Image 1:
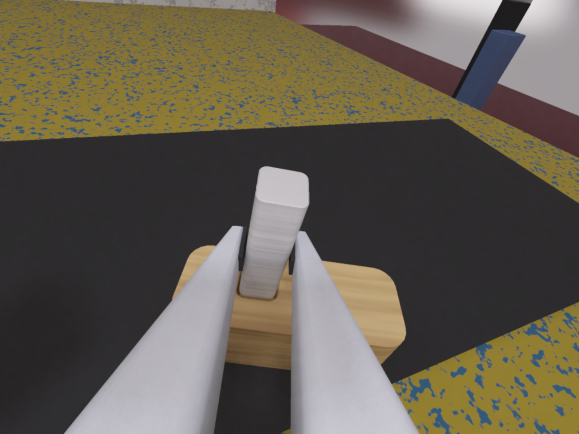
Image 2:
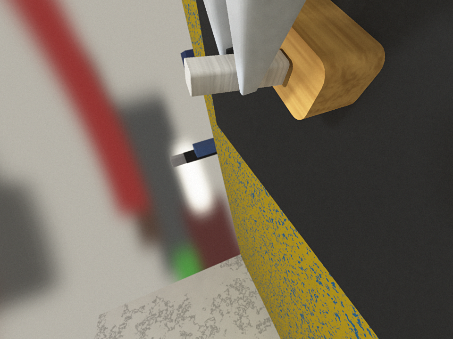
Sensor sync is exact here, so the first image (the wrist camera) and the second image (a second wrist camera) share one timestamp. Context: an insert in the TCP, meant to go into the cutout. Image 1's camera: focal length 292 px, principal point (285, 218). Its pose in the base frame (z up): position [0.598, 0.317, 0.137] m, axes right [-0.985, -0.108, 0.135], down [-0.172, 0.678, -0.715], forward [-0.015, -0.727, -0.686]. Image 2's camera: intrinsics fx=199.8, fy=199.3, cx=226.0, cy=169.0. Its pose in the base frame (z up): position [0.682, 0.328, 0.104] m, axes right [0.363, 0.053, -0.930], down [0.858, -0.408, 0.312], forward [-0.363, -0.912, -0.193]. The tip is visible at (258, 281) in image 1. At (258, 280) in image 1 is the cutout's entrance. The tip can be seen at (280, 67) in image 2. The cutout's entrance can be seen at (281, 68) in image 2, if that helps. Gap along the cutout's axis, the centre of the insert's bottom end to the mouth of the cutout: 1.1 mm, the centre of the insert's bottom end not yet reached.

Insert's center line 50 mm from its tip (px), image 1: (281, 193)
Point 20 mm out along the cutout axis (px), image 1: (262, 249)
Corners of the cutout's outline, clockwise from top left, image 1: (242, 262), (279, 267), (276, 301), (235, 295)
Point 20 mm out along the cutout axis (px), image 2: (250, 76)
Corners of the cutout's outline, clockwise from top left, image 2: (279, 46), (293, 64), (284, 89), (271, 72)
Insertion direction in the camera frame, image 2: [0.93, -0.31, 0.19]
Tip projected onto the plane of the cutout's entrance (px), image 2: (282, 67)
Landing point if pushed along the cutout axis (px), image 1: (258, 282)
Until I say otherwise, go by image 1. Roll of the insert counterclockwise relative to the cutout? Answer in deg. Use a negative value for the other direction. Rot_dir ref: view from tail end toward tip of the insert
+3
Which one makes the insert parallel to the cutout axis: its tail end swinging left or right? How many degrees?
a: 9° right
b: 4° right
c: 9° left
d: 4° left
d
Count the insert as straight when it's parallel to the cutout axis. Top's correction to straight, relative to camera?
5° away from the camera.
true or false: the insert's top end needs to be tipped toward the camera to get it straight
false
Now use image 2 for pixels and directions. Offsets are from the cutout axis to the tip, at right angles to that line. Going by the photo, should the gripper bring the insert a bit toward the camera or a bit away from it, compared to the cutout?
A bit away from the camera, 1 mm.
